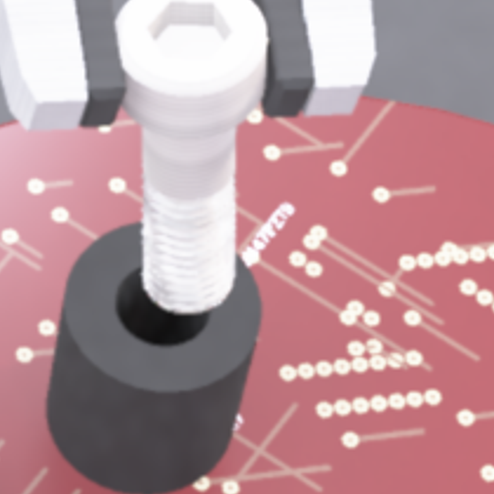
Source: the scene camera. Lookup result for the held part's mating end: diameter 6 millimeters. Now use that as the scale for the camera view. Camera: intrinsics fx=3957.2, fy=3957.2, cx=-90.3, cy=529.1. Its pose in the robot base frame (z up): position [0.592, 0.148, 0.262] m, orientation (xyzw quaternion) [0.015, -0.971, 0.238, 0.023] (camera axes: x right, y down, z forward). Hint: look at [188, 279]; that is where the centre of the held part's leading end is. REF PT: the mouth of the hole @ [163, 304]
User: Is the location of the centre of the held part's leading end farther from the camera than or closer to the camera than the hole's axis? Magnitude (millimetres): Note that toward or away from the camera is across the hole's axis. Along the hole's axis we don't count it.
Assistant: 4.1 mm closer
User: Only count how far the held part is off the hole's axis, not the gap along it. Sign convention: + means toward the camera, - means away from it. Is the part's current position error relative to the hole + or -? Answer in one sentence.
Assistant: The error is +.
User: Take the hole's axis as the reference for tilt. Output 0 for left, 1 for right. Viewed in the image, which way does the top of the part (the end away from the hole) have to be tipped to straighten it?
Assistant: 1
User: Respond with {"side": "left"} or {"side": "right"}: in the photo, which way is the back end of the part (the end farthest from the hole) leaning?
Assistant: {"side": "left"}
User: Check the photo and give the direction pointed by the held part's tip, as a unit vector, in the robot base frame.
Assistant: [-0.11, 0.11, -0.99]
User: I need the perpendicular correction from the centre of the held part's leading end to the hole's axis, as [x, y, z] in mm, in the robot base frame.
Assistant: [0.5, -4.3, 0.0]
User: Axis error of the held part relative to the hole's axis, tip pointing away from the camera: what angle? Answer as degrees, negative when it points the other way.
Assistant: -5
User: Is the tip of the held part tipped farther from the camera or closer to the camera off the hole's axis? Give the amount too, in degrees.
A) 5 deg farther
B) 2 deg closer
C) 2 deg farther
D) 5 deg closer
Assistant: D
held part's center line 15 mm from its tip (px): [189, 133]
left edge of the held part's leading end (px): [144, 273]
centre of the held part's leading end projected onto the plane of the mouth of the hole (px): [170, 359]
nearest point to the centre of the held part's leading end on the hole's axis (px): [180, 223]
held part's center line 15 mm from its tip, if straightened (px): [215, 154]
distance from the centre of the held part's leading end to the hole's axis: 4.3 mm
